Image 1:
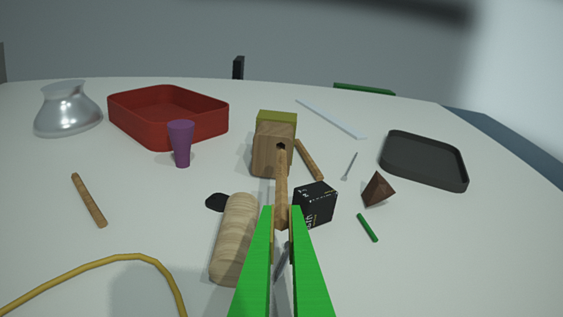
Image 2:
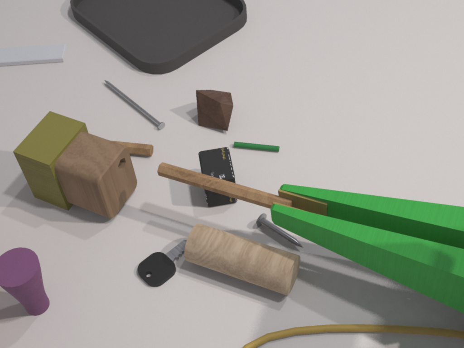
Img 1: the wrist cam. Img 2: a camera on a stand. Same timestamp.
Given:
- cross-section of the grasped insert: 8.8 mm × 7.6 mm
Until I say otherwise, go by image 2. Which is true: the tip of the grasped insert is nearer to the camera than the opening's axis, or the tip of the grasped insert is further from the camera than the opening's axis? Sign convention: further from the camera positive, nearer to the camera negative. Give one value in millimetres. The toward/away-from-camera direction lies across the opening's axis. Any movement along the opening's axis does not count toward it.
-4.9
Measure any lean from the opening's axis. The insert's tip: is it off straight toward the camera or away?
Toward, by 2°.
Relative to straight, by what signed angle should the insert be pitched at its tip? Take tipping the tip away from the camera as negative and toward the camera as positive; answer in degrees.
-2°
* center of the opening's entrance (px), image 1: (280, 146)
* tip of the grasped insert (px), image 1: (281, 153)
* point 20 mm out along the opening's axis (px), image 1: (279, 156)
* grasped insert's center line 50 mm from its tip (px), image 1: (281, 188)
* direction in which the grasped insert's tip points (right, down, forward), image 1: [0.00, -0.44, 0.90]
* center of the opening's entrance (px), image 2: (122, 164)
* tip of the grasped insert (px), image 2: (160, 168)
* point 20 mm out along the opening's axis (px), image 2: (148, 173)
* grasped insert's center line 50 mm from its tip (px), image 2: (233, 190)
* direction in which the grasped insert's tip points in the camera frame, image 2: [-0.91, -0.26, 0.31]
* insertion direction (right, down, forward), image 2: [-0.89, -0.30, 0.34]
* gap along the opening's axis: 29.3 mm
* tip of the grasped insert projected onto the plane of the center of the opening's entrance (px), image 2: (121, 155)
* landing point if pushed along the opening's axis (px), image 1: (283, 139)
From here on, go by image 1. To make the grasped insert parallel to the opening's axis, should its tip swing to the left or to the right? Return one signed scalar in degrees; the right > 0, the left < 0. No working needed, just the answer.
3
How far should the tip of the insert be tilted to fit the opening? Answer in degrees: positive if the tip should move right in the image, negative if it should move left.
+3°
